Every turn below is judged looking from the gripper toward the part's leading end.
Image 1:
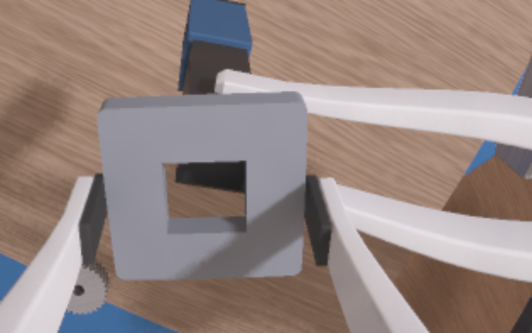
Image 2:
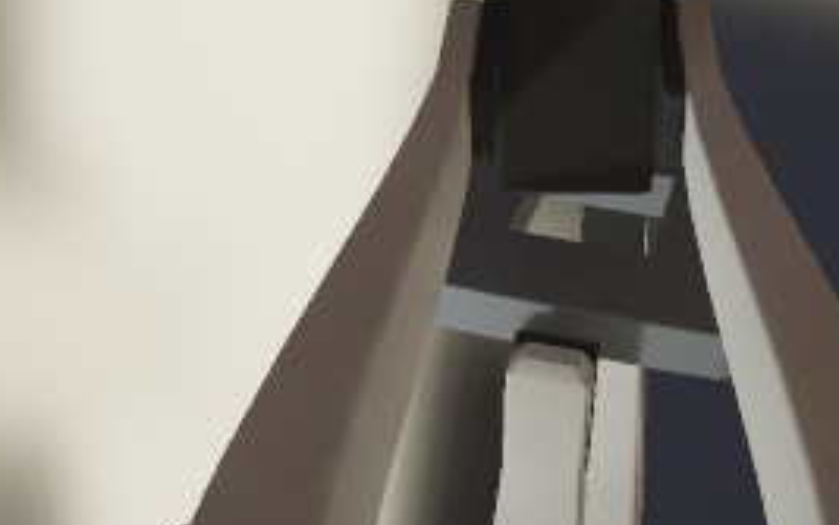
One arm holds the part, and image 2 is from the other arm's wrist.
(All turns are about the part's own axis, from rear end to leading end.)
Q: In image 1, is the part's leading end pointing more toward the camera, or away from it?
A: Away
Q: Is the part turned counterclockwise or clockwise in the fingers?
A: Counterclockwise
